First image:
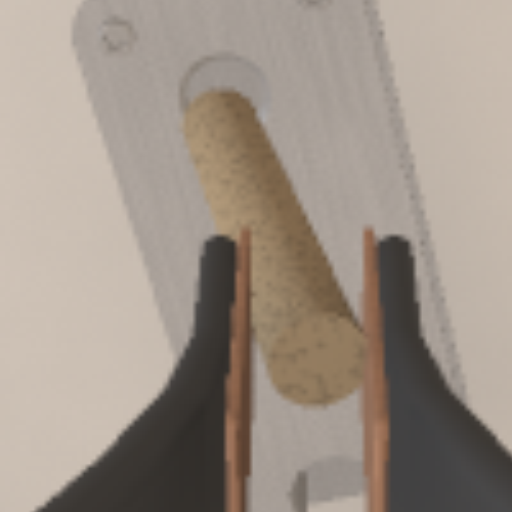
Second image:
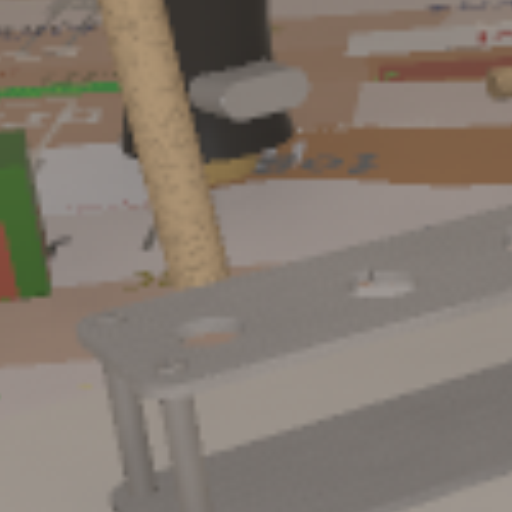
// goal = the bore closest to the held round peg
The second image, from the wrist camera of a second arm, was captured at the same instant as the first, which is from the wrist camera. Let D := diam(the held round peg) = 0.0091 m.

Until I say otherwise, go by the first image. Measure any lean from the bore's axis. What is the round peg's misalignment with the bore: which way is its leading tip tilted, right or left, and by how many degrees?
Left, 10 degrees
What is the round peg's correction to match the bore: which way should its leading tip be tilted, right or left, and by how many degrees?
Right, 10 degrees
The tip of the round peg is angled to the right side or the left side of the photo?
It is angled to the left side.
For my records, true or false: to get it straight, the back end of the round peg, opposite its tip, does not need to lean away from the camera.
False
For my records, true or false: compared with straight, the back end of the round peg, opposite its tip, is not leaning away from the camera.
True
